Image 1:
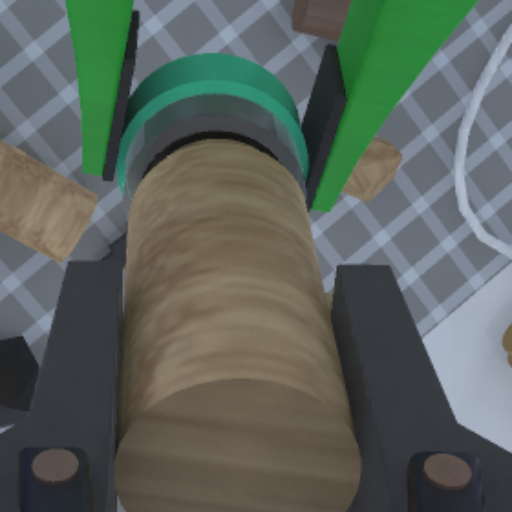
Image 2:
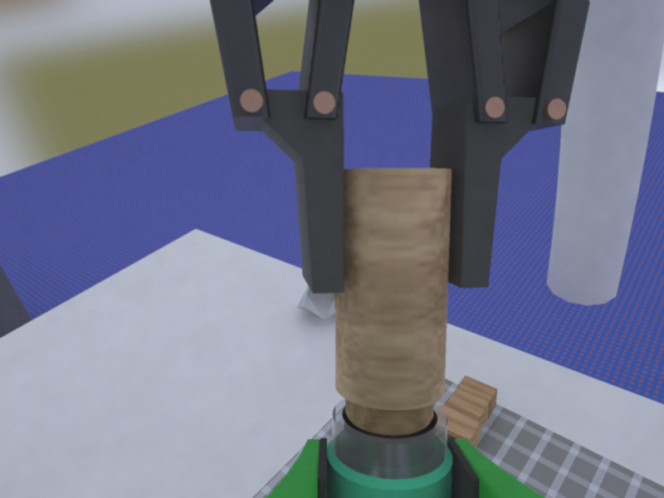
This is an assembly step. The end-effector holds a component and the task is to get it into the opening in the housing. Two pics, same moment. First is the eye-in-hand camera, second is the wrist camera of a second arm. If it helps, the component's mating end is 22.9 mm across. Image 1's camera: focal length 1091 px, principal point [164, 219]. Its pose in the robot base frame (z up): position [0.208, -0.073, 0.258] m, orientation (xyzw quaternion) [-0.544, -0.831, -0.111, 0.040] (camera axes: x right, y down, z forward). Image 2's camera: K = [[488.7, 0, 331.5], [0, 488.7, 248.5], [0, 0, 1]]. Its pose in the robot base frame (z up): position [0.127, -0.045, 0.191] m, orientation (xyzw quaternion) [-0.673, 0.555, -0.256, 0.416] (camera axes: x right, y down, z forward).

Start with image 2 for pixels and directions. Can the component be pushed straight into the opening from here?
Yes. It's lined up and straight, so push it straight in.
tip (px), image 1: [215, 197]
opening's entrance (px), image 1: [214, 199]
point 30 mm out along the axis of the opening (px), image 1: [222, 305]
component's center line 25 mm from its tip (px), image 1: [222, 284]
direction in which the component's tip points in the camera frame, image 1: [0.00, -0.52, 0.86]
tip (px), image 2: [388, 414]
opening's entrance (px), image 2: [389, 414]
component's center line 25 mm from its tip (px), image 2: [390, 321]
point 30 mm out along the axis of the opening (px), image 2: [391, 303]
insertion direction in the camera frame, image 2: [0.00, 0.99, 0.13]
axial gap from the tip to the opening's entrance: 0 mm
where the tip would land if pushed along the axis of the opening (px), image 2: [388, 414]
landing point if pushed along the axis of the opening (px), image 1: [215, 197]
